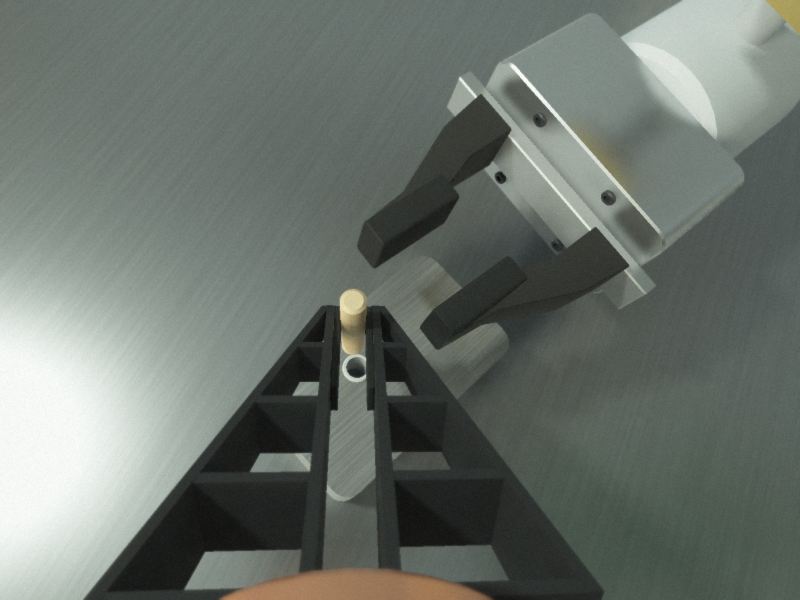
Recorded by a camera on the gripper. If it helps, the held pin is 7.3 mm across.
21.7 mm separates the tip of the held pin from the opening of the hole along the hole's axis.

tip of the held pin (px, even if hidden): (353, 345)
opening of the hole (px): (357, 367)
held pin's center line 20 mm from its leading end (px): (353, 325)
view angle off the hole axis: 15 degrees
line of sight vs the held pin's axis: 17 degrees
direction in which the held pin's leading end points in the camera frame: [-0.08, 0.37, 0.93]
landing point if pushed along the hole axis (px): (349, 362)
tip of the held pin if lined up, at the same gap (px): (361, 350)
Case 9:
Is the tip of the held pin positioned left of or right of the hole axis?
left
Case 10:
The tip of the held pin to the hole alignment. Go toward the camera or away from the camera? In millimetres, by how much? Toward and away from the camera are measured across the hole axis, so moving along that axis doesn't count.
1.2 mm toward
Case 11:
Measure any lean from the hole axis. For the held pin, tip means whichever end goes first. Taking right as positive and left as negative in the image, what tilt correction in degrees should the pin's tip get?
-3°
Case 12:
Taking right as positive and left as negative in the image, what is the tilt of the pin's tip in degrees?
3°
